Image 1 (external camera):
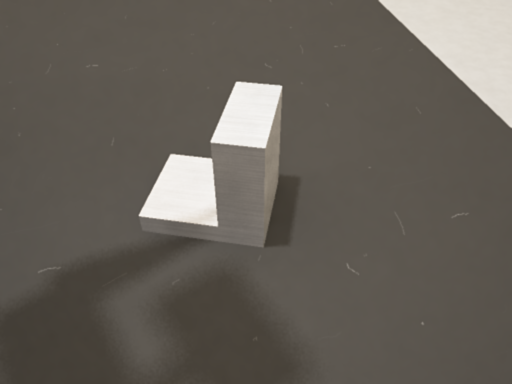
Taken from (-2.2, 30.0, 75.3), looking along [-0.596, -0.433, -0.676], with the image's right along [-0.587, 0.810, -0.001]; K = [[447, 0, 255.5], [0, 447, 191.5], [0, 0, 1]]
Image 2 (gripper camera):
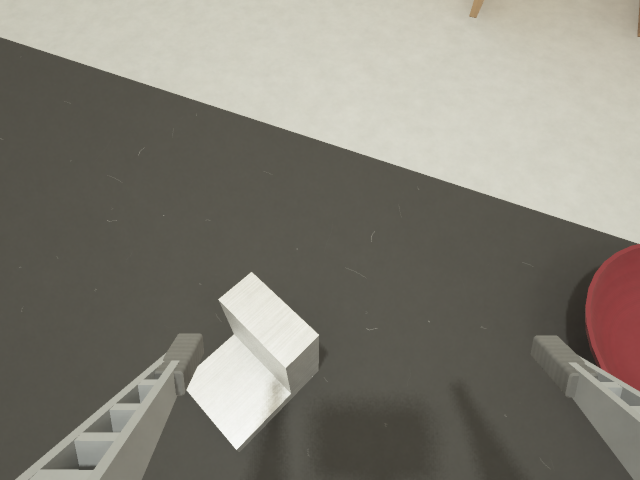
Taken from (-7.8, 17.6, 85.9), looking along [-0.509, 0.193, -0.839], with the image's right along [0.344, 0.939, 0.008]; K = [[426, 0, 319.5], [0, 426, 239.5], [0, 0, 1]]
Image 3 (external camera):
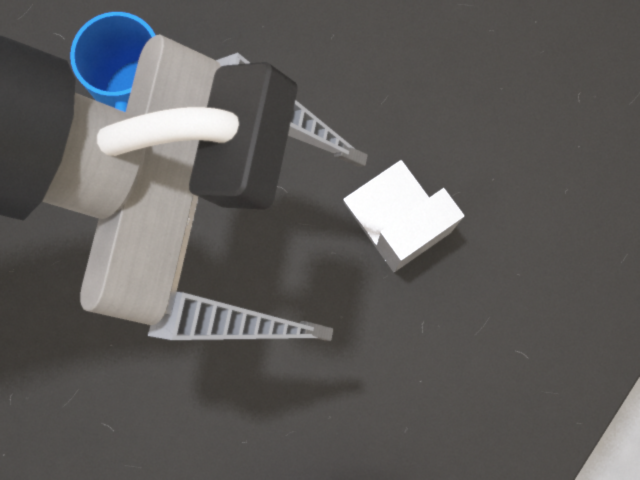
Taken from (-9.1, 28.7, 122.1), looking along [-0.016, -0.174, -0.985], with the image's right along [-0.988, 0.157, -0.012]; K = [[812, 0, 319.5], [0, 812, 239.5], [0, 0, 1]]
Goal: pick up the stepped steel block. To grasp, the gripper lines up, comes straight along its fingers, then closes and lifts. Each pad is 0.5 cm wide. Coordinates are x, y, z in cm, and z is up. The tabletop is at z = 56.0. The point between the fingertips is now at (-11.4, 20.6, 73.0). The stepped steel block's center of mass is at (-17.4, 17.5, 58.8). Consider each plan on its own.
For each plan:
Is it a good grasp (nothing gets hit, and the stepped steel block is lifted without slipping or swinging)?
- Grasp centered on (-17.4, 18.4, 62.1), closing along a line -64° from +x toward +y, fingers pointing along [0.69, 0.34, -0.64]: Yes
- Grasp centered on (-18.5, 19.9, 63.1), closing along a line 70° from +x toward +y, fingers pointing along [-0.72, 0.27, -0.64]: No
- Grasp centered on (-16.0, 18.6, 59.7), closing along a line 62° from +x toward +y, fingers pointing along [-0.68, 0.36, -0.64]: No
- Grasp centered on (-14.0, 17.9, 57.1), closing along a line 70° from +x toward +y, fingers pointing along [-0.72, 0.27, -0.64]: No
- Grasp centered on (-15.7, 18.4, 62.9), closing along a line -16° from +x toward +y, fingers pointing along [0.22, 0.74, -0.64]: No
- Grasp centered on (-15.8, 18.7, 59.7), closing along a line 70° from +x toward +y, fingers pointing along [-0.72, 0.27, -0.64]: No
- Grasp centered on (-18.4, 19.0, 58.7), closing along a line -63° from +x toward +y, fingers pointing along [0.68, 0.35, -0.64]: Yes
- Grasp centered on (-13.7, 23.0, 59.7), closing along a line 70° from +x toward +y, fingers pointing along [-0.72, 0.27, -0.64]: No
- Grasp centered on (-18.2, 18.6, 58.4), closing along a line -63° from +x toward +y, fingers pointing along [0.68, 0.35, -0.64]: Yes
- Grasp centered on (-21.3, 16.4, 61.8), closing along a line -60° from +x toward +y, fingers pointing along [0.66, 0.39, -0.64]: No
